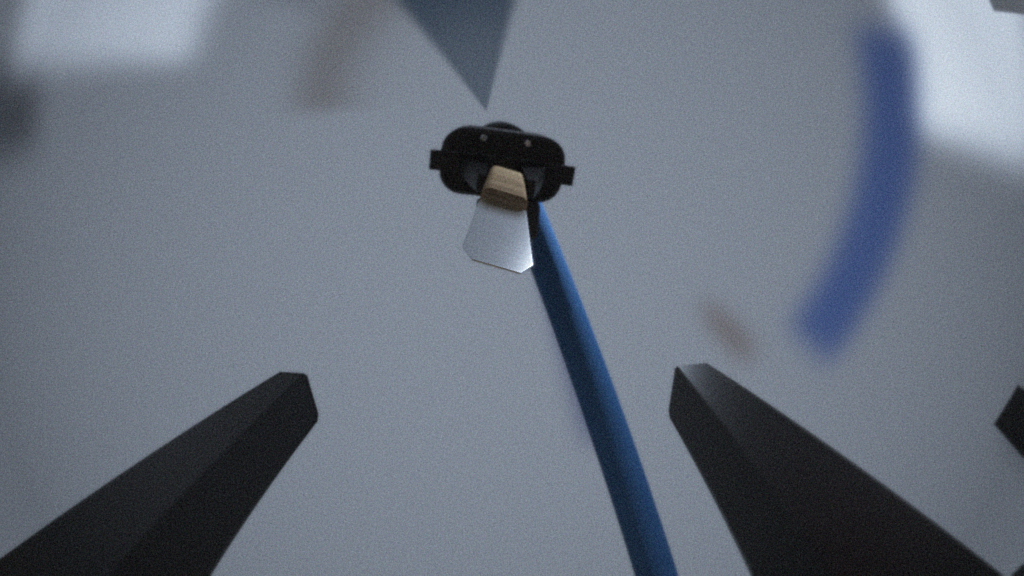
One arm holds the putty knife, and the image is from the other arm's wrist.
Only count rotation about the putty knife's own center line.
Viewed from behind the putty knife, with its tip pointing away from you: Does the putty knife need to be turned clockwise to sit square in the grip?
yes
